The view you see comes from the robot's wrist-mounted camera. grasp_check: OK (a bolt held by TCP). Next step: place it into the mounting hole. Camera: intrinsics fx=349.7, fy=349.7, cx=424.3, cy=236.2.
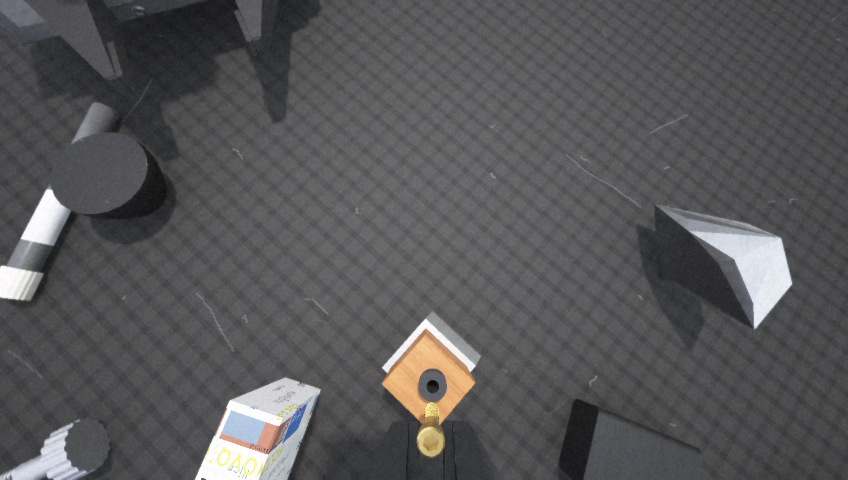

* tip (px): (431, 409)
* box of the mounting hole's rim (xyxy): [426, 380, 439, 393]
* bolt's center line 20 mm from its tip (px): (430, 438)
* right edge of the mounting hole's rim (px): (439, 386)
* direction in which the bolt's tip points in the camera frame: [0.03, 0.16, 0.99]

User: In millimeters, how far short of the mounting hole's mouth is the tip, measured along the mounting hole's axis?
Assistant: Unclear when looking along the axis: about 14 to 28 mm. A side view would help.
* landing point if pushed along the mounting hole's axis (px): (431, 391)
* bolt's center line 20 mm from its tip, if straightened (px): (432, 438)

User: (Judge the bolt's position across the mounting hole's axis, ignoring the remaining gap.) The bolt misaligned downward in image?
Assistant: Yes

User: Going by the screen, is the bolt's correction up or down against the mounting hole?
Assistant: The correction is up on the screen.
